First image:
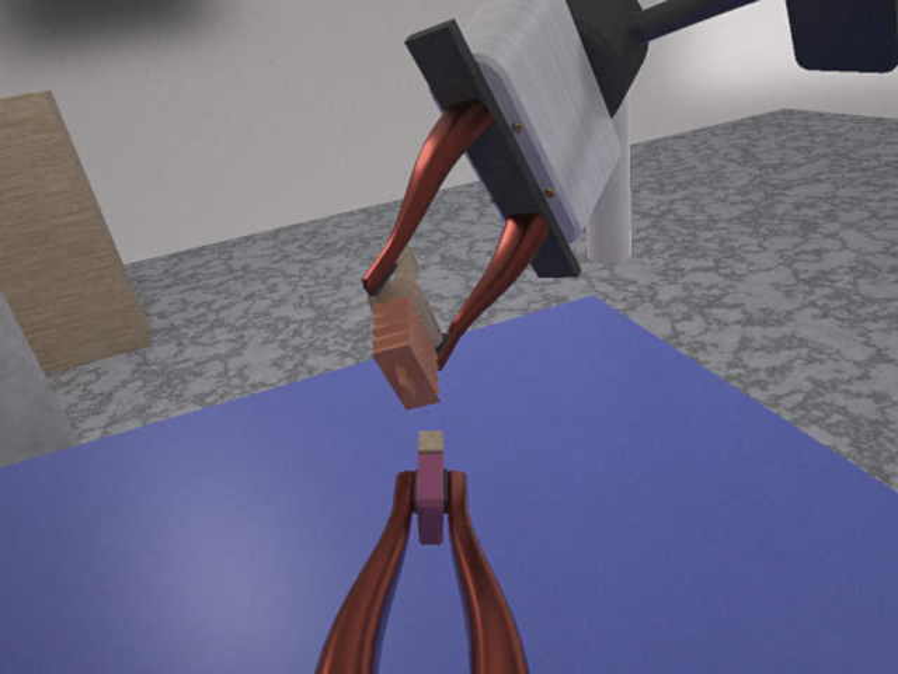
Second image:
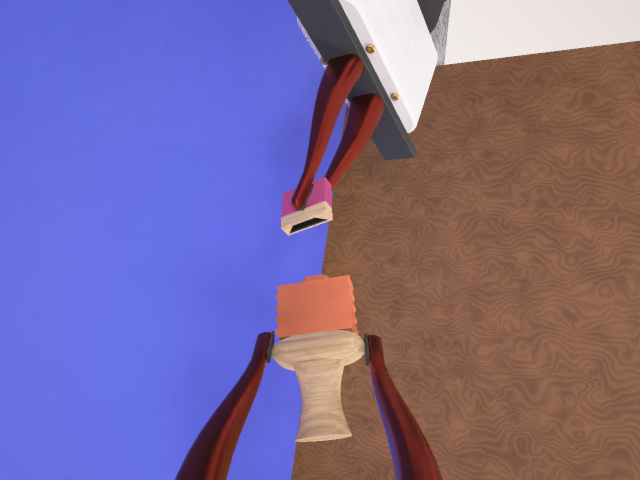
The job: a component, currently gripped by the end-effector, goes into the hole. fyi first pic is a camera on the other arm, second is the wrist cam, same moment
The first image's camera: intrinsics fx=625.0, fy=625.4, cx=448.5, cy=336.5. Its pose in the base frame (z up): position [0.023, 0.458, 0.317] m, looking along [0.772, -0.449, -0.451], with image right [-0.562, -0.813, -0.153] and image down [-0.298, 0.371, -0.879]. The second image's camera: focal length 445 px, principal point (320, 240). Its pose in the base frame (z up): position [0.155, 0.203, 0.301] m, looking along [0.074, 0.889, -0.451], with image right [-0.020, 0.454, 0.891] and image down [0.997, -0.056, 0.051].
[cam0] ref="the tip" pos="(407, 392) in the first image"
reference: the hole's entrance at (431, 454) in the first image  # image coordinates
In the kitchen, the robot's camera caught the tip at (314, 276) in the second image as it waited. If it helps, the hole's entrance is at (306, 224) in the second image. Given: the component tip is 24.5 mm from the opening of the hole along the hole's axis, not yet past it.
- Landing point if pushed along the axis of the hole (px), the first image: (404, 454)
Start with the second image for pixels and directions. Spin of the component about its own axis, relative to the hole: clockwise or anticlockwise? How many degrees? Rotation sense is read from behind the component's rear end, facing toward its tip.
17° clockwise
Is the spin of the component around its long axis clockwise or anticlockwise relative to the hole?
Clockwise
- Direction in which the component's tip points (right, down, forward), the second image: [-0.05, -0.82, 0.57]
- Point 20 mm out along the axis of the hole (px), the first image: (433, 403)
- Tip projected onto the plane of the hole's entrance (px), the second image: (314, 234)
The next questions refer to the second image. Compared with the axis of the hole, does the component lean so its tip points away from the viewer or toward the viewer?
Toward
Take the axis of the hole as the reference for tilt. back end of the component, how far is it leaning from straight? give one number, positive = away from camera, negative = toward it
+2°
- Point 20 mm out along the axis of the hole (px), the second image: (305, 258)
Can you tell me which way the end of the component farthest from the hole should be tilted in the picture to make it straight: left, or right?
Left
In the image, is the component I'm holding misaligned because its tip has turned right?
No
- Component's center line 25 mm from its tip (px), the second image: (317, 327)
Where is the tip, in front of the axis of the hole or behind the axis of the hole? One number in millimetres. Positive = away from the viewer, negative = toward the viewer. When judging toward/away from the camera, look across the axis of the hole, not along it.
7.4
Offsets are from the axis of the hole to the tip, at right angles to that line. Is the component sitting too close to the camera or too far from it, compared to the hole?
Too far
